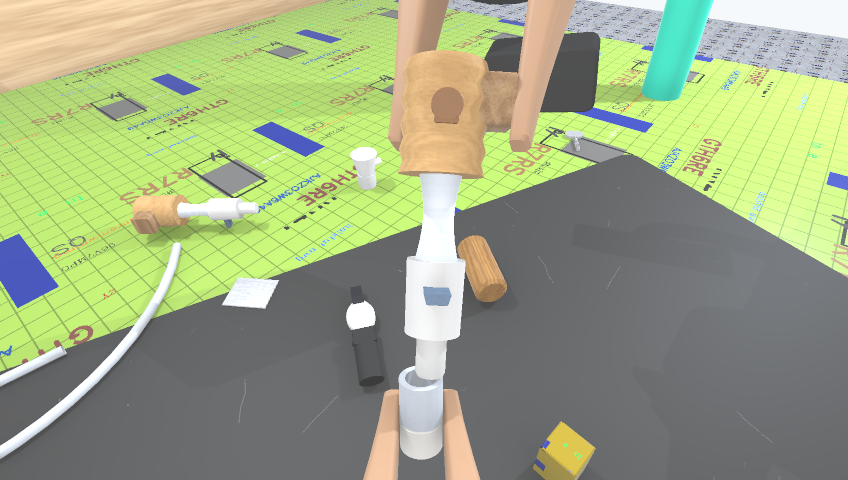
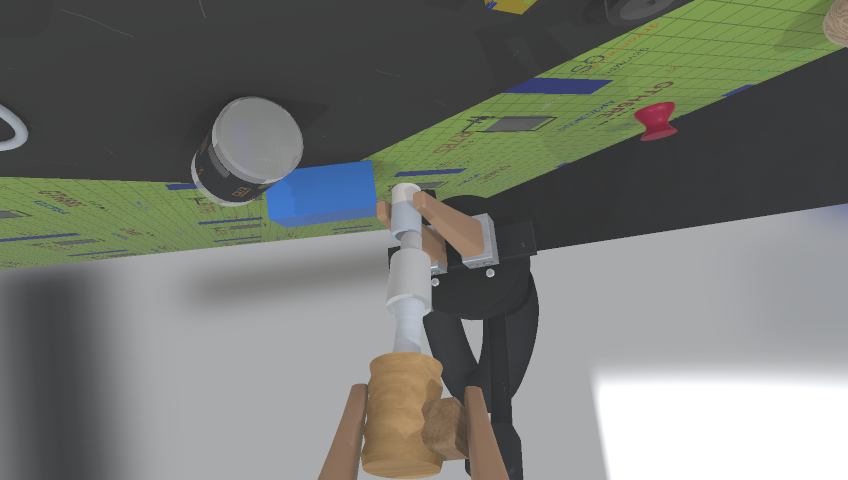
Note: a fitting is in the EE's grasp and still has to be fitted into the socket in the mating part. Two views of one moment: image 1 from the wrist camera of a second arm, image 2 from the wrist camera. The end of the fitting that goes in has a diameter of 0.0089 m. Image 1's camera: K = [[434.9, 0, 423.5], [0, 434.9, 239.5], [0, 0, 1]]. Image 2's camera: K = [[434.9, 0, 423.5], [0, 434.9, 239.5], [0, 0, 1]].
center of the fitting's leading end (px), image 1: [429, 374]
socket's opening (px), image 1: [420, 377]
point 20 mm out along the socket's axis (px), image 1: [420, 315]
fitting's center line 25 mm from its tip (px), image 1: [434, 290]
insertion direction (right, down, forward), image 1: [0.00, 0.96, 0.28]
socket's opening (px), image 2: [406, 236]
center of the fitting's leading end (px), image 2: [411, 237]
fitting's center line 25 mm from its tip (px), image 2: [409, 286]
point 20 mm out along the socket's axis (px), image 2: [405, 279]
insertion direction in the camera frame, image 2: [-0.01, -0.88, 0.48]
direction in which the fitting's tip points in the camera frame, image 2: [0.01, -0.76, 0.65]
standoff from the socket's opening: 1.0 mm
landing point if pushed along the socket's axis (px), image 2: [411, 235]
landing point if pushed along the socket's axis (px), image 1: [429, 377]
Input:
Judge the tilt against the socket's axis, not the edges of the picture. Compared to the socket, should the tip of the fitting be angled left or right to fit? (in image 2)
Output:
Left.
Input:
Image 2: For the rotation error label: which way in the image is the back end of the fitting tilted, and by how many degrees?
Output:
Left, 2°
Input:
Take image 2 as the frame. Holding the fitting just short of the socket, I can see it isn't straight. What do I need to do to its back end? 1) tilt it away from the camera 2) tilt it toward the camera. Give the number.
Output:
1
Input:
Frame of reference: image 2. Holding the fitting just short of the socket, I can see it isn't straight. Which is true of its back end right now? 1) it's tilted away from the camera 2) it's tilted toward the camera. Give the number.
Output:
2
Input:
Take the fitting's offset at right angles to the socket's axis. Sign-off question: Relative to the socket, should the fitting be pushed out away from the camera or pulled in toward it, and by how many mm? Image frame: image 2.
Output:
Out away from the camera, 1.1 mm
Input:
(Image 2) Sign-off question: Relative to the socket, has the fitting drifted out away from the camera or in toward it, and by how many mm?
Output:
In toward the camera, 1.1 mm
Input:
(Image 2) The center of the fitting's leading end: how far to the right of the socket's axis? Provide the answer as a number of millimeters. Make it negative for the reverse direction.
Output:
+2.4
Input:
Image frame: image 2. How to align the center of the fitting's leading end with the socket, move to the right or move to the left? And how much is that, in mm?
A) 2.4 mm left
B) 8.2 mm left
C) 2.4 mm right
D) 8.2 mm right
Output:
A
